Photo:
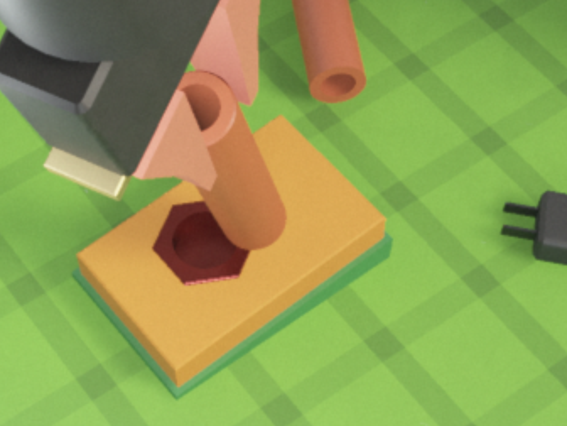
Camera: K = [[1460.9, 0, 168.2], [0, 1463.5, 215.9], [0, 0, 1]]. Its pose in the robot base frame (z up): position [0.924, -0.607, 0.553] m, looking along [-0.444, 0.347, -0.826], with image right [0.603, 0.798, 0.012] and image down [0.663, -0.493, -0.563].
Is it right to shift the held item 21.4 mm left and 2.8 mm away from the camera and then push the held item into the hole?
No. Tilt the held item's back end 8° right and 15° away from the camera, pivoting on its leading end. Then make that move, and slide it straight in.
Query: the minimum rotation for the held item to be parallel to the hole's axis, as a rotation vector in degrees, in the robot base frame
[-15, -7, -1]
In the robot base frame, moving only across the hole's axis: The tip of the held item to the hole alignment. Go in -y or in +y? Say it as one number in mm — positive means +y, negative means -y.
-15.8
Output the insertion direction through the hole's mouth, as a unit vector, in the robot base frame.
[0.00, 0.10, -0.99]
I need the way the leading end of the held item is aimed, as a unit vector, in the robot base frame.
[-0.12, 0.35, -0.93]
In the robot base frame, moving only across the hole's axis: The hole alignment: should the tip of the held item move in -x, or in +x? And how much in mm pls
-x, 14.5 mm
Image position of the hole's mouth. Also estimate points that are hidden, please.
(205,239)
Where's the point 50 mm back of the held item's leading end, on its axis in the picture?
(235,184)
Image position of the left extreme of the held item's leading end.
(221,221)
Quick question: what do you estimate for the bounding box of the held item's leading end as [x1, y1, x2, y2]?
[221, 187, 286, 249]
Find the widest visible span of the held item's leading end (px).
65 px
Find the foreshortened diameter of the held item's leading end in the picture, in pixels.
62 px
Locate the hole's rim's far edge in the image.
(203,211)
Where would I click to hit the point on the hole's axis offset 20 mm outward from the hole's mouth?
(202,216)
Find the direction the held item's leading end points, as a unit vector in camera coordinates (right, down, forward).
[0.20, 0.26, 0.94]
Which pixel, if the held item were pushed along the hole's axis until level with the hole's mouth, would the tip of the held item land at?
(255,242)
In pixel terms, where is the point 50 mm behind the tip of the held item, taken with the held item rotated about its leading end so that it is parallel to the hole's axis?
(251,152)
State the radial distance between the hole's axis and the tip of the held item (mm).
21.5 mm
